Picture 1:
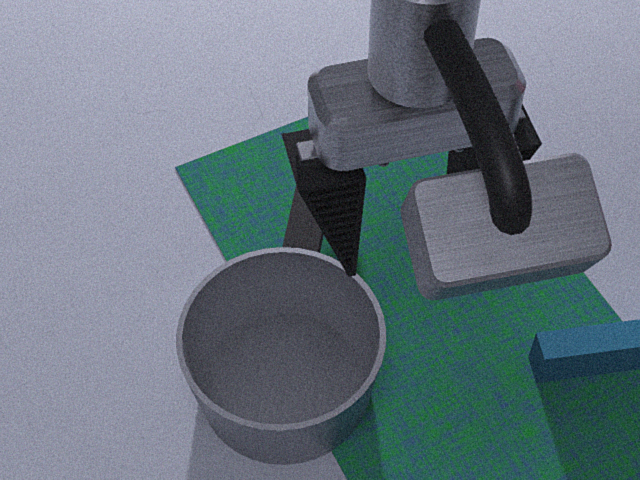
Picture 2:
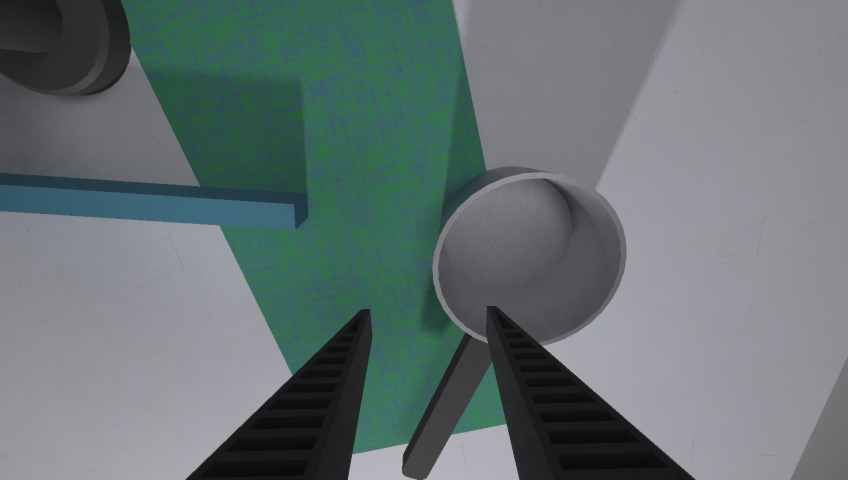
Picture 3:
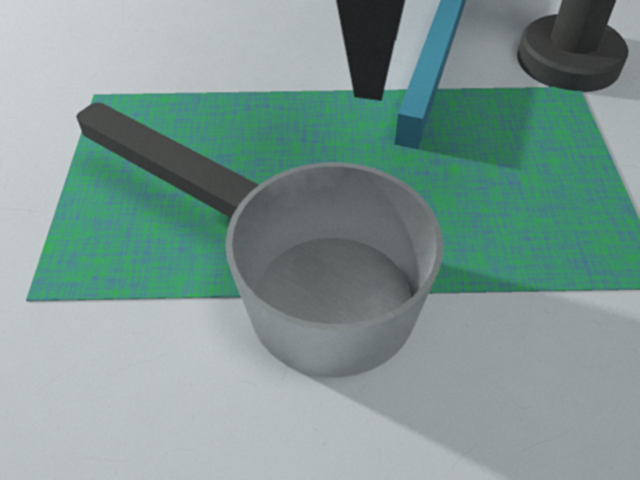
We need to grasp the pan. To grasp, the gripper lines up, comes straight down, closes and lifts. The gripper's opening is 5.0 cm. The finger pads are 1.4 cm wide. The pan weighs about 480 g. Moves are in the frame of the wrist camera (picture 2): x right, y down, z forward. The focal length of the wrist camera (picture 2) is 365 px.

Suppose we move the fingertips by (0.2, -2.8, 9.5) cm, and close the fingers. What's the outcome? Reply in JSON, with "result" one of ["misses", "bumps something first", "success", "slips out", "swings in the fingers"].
{"result": "success"}

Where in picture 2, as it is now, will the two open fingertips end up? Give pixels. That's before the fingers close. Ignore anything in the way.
(393, 251) and (465, 249)
